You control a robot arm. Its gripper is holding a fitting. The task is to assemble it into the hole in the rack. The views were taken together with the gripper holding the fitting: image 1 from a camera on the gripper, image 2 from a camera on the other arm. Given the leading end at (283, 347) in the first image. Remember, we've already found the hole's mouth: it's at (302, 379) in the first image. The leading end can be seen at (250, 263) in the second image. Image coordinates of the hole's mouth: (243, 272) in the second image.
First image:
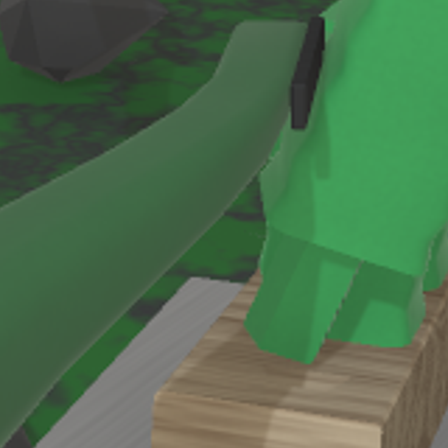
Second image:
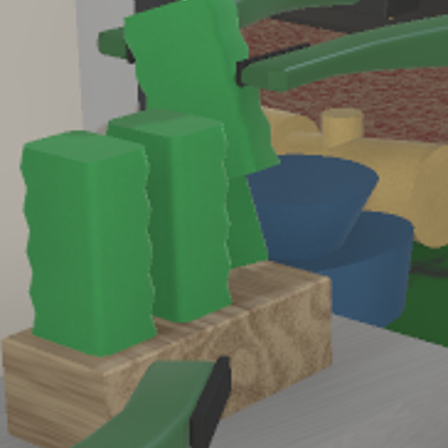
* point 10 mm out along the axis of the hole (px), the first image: (308, 281)
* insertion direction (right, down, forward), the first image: [-0.07, 0.99, 0.14]
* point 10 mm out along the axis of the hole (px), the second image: (242, 215)
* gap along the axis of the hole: 2.5 mm
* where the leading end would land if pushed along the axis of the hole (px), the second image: (250, 277)
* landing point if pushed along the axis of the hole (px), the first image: (281, 371)

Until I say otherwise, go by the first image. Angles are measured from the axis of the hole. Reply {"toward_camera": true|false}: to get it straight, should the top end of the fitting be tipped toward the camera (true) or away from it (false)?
{"toward_camera": false}

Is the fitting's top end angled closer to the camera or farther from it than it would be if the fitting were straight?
It's angled closer to the camera.

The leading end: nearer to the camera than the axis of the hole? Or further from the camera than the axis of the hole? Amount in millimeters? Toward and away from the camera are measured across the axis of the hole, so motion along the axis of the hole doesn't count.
1.5 mm further

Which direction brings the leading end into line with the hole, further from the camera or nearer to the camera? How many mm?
1.5 mm nearer

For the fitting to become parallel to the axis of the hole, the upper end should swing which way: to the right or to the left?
left

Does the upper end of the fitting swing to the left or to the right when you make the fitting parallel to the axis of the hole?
left

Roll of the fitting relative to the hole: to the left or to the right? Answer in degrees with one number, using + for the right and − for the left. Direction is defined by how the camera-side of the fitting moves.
22

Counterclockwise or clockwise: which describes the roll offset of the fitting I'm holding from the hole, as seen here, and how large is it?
Counterclockwise, 22°.

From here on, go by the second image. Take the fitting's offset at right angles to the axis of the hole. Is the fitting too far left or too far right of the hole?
right

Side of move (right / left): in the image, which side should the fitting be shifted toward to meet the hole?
Left

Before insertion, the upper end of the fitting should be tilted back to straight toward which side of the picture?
Right

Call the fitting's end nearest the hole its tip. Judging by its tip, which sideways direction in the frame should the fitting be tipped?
Left
